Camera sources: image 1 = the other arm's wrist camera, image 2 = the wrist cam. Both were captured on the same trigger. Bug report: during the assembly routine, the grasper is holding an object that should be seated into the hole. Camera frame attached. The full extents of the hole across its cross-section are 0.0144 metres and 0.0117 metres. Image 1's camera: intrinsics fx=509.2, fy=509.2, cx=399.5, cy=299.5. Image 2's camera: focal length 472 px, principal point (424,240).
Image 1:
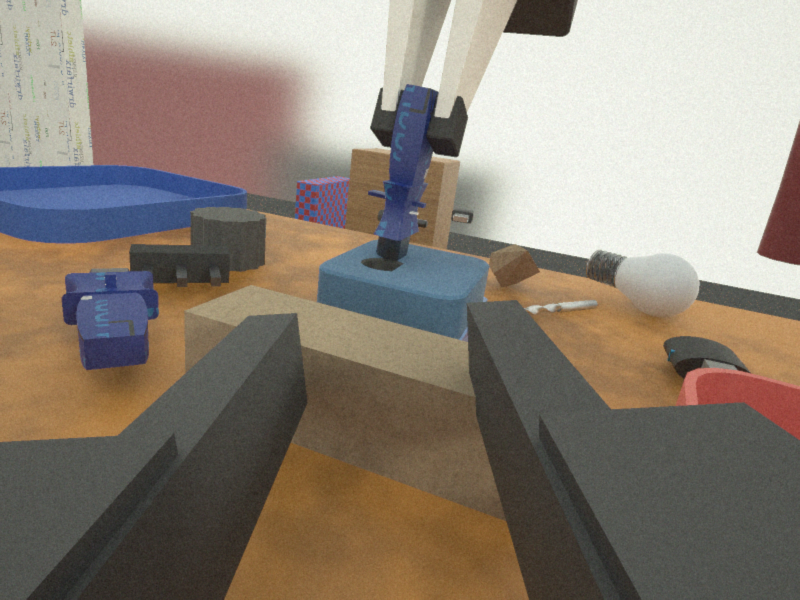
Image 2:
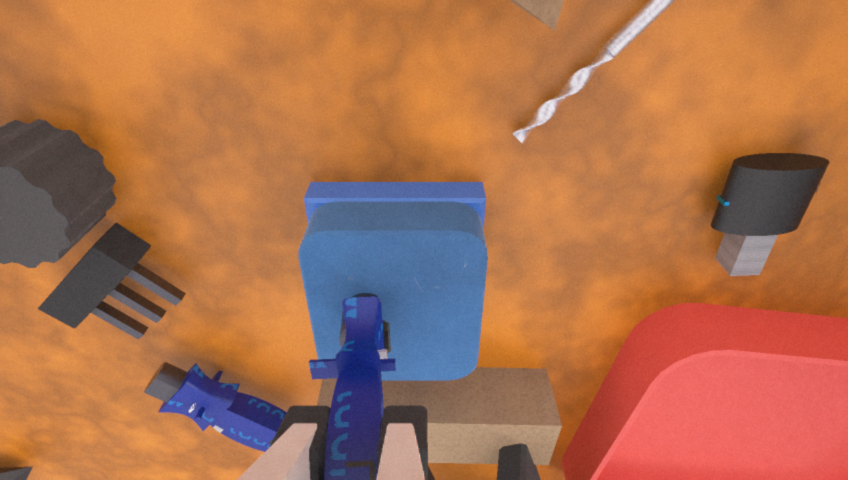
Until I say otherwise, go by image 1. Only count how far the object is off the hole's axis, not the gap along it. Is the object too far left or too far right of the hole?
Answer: right
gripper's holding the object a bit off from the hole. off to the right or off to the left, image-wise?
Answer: to the right
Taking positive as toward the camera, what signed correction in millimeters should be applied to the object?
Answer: +11 mm
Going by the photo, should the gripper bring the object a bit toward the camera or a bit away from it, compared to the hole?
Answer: A bit toward the camera, 11 mm.
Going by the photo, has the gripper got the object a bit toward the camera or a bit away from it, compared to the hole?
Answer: A bit away from the camera, 11 mm.
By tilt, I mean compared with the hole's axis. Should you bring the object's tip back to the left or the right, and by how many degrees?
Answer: The right, 3°
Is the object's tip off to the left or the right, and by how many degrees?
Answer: The left, 3°
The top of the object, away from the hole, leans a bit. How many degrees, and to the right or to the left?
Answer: 3° to the right
